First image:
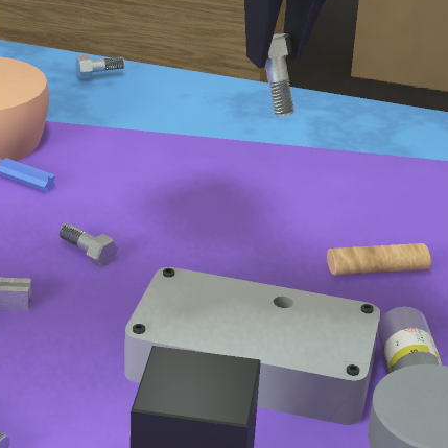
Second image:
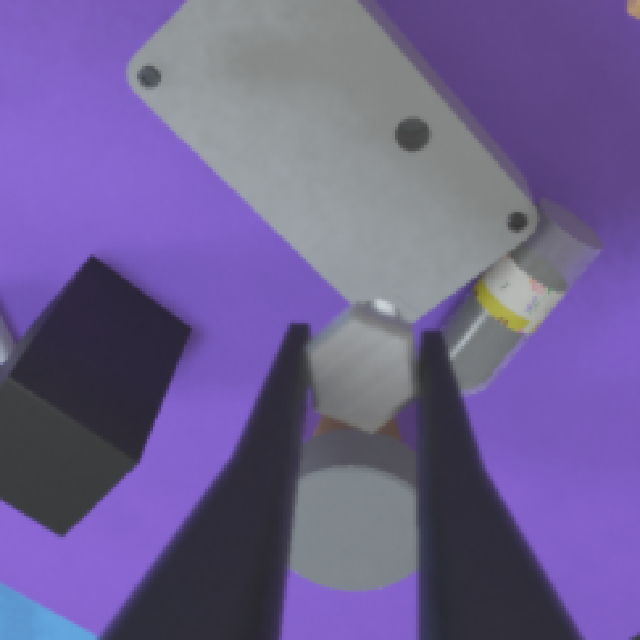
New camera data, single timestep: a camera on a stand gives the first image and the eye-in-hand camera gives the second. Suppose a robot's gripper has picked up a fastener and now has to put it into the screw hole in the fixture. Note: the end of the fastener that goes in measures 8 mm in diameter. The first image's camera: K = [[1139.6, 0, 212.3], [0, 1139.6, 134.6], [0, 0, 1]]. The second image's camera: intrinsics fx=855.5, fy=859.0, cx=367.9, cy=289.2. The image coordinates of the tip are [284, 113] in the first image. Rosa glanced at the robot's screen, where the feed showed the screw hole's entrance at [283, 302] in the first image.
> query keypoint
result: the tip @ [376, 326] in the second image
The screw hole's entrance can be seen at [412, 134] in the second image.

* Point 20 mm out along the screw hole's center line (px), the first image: [287, 260]
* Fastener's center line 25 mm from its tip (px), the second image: [364, 365]
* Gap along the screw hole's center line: 87 mm
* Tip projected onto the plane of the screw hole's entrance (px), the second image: [382, 133]
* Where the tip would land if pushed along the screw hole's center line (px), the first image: [269, 306]

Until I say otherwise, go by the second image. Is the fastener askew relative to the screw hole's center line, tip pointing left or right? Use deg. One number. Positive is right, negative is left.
+2

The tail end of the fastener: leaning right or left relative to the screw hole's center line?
Left

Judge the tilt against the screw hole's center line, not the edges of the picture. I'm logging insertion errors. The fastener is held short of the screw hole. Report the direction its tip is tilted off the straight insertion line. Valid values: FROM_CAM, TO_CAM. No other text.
FROM_CAM

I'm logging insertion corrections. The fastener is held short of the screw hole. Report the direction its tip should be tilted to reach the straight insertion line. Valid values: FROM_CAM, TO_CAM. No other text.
TO_CAM

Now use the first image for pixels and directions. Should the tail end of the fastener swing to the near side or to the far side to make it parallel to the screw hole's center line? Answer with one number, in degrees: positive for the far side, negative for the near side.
-15

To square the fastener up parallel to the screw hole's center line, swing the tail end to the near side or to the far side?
Near side
